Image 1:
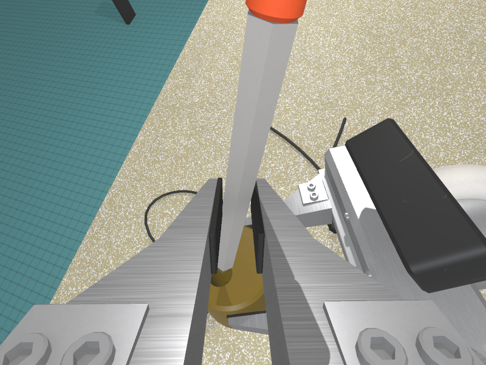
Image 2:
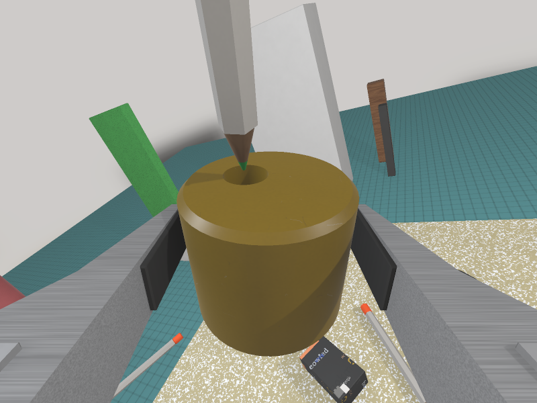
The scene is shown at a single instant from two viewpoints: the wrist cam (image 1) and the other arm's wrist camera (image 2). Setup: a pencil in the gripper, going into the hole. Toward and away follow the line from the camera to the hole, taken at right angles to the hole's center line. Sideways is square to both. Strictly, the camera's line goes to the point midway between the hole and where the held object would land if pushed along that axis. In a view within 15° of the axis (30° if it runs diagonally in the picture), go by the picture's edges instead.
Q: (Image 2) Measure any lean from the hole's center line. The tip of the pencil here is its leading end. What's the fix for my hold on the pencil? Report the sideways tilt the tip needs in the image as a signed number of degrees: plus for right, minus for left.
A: -3°

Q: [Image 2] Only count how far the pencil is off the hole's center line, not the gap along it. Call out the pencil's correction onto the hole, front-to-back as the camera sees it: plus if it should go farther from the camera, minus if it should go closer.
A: +1.7 mm

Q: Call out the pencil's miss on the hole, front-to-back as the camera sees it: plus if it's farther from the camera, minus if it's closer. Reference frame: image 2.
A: -1.7 mm

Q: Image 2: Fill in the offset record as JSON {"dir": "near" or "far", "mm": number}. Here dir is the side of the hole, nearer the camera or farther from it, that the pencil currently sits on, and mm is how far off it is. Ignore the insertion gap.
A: {"dir": "near", "mm": 1.7}

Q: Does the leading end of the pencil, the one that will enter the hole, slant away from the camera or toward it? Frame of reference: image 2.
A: away

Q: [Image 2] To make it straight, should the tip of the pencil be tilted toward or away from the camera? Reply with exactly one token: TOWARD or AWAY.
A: TOWARD
